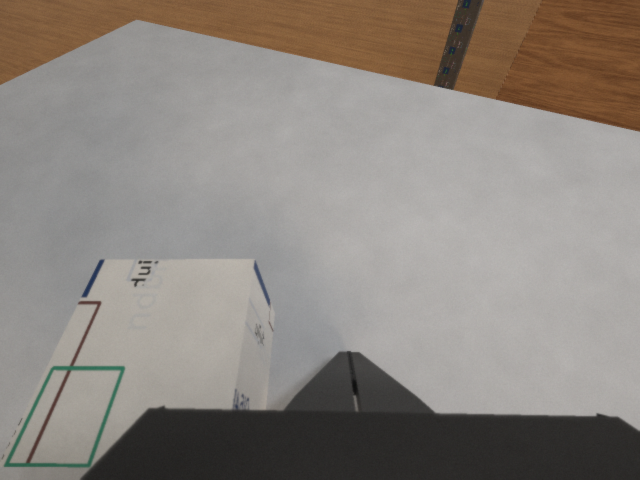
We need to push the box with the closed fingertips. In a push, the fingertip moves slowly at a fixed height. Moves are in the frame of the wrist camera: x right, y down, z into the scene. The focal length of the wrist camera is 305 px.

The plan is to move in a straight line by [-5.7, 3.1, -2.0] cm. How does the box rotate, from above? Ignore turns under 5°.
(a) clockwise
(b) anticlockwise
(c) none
a
